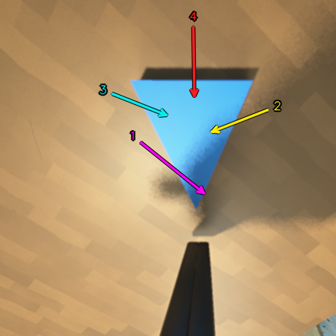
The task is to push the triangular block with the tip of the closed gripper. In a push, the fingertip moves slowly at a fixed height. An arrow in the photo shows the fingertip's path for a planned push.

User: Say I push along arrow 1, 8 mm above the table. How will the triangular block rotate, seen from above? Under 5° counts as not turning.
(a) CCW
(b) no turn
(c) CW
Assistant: a
